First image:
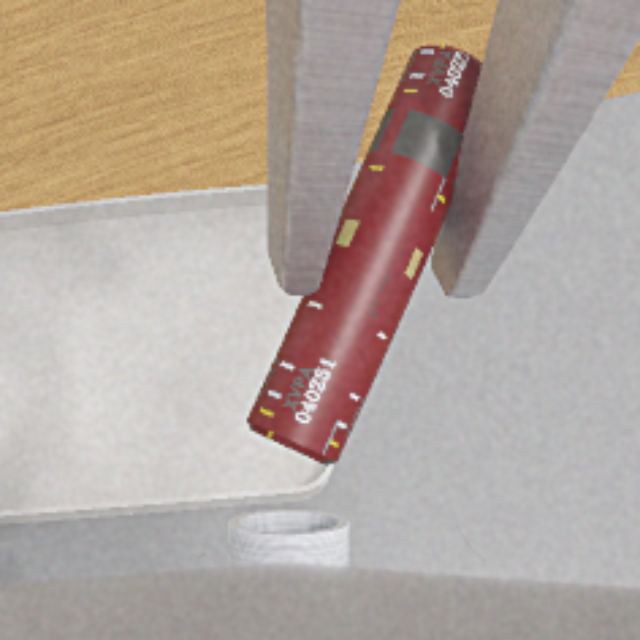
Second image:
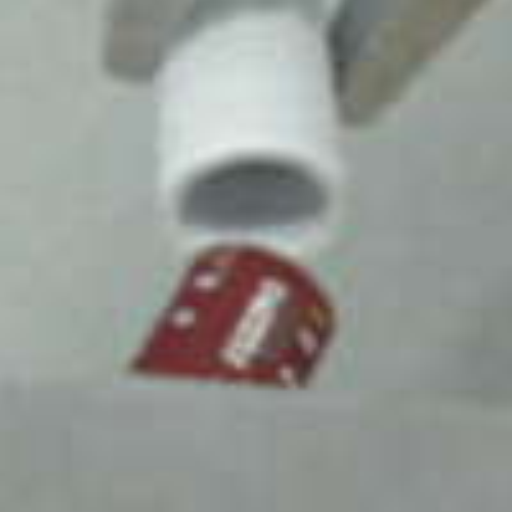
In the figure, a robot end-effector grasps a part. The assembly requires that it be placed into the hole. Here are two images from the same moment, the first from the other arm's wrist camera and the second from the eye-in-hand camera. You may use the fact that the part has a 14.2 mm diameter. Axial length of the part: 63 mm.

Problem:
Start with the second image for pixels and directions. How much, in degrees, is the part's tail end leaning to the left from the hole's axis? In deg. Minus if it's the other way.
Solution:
+25.5
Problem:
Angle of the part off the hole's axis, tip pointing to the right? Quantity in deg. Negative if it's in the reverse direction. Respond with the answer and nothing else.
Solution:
+25.5
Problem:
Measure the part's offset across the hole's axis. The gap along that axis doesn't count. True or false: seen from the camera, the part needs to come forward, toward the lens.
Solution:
False
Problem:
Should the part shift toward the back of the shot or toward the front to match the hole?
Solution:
Toward the back
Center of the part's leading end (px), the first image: [288, 448]
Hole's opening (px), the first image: [288, 521]
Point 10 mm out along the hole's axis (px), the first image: [288, 453]
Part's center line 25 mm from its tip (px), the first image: [360, 288]
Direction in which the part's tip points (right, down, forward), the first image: [-0.41, 0.91, 0.06]
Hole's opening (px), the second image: [253, 211]
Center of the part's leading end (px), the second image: [265, 292]
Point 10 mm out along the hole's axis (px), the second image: [258, 296]
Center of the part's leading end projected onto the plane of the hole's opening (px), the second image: [259, 199]
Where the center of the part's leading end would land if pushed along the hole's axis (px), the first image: [288, 524]
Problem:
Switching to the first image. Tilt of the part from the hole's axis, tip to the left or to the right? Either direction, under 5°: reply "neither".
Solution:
Left
